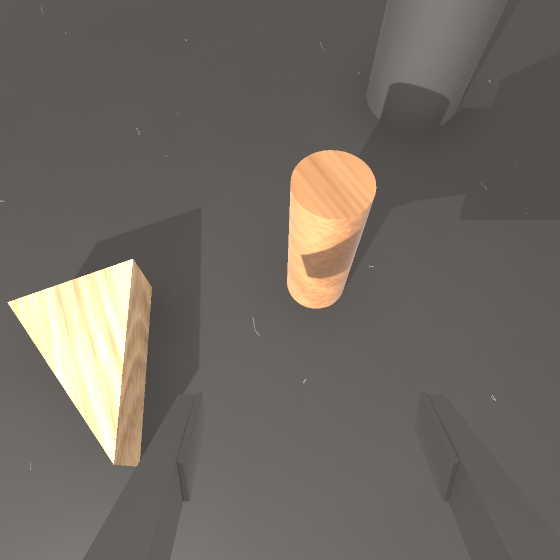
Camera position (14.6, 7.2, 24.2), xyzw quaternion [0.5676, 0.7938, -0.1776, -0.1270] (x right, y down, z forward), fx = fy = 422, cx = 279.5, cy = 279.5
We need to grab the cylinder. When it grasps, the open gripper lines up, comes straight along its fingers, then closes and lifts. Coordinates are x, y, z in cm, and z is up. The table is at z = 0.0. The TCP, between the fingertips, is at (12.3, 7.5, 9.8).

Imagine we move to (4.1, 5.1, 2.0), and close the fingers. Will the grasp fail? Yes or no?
No

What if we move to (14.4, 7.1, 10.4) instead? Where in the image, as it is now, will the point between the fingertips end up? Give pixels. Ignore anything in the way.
(279, 472)

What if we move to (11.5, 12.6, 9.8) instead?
(470, 438)
